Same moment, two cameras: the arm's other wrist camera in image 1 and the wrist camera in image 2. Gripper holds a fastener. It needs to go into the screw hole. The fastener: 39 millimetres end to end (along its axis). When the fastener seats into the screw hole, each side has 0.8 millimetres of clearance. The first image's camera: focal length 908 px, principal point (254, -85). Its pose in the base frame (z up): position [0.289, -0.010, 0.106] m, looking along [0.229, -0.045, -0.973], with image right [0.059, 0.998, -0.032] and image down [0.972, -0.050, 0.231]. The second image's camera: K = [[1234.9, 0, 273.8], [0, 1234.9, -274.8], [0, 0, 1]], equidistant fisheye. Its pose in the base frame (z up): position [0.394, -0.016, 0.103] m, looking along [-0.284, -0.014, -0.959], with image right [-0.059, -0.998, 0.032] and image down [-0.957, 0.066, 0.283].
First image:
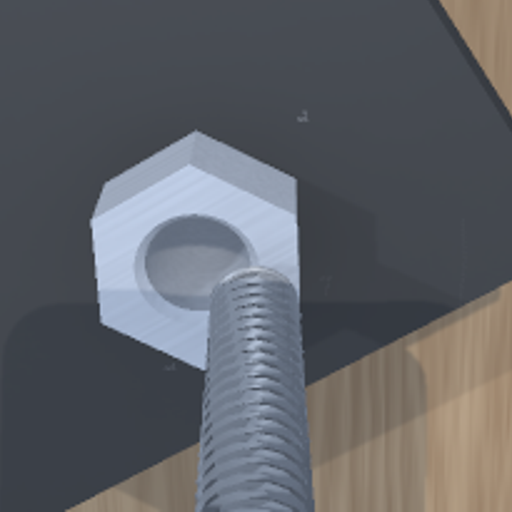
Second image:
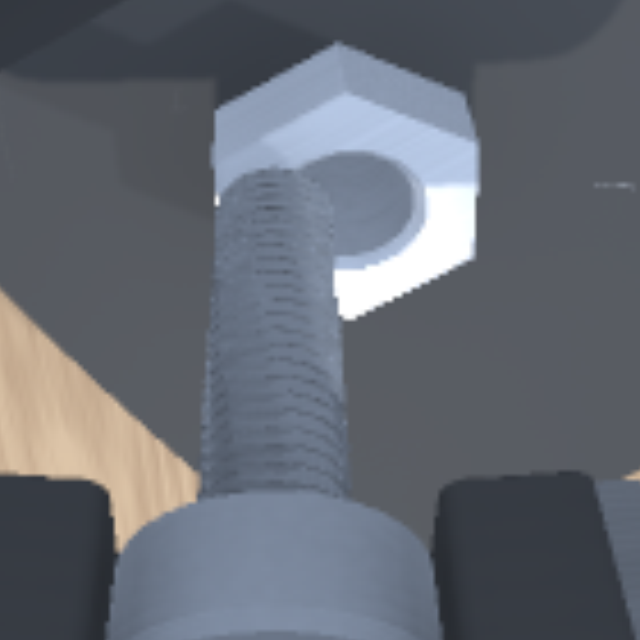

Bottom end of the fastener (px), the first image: (254, 302)
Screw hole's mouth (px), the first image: (196, 270)
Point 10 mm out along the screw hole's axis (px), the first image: (184, 348)
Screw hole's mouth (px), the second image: (348, 213)
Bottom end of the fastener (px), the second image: (274, 210)
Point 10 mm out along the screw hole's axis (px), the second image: (361, 309)
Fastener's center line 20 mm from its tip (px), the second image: (274, 423)
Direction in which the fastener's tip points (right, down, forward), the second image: [0.00, -0.26, 0.97]
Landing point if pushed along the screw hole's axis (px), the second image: (273, 195)
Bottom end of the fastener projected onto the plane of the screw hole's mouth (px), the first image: (255, 289)
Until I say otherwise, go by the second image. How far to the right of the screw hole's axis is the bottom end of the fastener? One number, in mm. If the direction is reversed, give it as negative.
-5.0
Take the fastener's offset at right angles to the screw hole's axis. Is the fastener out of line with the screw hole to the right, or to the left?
left
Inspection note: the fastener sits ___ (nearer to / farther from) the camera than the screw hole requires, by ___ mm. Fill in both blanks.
Nearer to, 2.3 mm
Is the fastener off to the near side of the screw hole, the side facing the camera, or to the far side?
near
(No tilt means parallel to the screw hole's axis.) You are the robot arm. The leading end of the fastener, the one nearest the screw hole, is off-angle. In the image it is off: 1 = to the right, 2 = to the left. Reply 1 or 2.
1
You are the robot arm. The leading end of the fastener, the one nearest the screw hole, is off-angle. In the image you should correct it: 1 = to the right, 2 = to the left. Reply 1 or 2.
2
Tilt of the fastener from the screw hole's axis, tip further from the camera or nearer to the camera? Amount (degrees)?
1.7° further
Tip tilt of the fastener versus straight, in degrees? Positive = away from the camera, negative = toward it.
+1.7°
